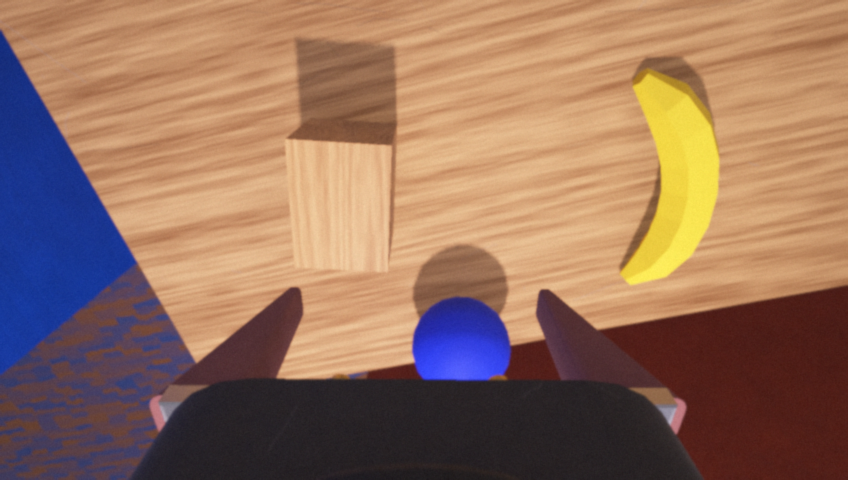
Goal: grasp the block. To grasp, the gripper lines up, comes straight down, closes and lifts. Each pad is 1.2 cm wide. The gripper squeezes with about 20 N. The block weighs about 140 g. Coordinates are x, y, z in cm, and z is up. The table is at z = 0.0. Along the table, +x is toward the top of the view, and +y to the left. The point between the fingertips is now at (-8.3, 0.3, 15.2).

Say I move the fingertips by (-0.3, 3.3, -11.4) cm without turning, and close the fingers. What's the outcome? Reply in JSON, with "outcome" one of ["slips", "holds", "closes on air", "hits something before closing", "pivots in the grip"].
{"outcome": "holds"}

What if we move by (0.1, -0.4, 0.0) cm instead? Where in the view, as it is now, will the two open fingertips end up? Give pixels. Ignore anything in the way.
(314, 298) and (549, 300)

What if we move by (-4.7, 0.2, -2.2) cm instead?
(322, 362) and (507, 363)

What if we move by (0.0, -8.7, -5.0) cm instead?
(521, 237) and (701, 239)

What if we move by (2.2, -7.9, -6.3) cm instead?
(504, 181) and (683, 183)
